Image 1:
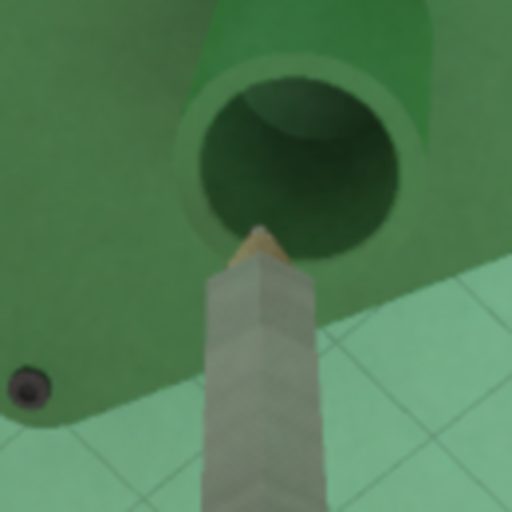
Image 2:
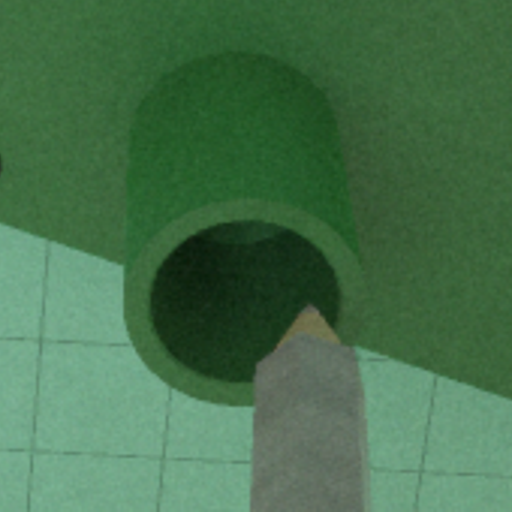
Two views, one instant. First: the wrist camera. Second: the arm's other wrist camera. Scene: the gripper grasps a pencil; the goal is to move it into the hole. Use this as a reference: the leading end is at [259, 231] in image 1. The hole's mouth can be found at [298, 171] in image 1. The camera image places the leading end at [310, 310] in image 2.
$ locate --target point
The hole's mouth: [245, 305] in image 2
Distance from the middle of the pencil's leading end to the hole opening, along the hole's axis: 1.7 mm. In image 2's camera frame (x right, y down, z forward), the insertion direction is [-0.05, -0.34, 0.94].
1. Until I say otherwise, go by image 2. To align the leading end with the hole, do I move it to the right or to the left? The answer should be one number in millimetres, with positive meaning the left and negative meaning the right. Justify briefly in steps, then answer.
Leading end at [310, 310], hole at [245, 305]
Gap along the axis ≈ 1.7 mm
Pushed straight in, it lands at [308, 297]
Its miss has a component of 63.6 px to the right
Scale that way ≈ 12.54 px/mm
Offset = 63.6 / 12.54 = 5.1 mm
So: 5.1
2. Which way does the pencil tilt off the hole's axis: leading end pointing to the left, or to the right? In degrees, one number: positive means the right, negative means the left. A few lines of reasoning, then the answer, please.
Leading end at [310, 310]
20 mm back along its center line: [311, 458]
If it were straight, that would be at [331, 480]
The difference has a component of 17.5 px to the left
At about 14.47 px/mm, that's 17.5 / 14.47 = 1.2 mm
Its tail end leans asin(1.2 / 20) = 3° that way, so its leading end points to the right
So: 3
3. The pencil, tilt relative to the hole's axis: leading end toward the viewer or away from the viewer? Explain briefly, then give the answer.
If it were straight, the pencil would be seen about 35° from end-on
It's seen about 30° from end-on
Its tail end leans 35 - 30 = 5° toward the viewer, so its leading end points away from the viewer
So: away
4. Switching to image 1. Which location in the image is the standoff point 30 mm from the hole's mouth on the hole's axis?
[258, 402]
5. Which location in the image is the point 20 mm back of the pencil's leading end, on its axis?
[262, 384]
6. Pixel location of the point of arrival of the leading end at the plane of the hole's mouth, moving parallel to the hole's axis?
[262, 220]
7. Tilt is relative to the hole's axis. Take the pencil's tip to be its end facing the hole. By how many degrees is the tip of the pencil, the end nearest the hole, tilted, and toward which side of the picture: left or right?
6° to the left
